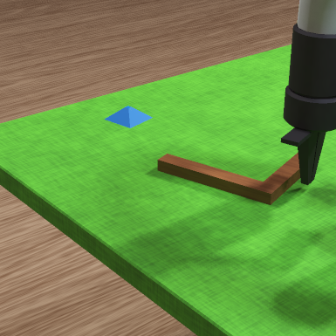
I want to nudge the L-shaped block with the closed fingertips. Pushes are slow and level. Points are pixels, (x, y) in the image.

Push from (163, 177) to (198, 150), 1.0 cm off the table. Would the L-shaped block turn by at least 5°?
Yes
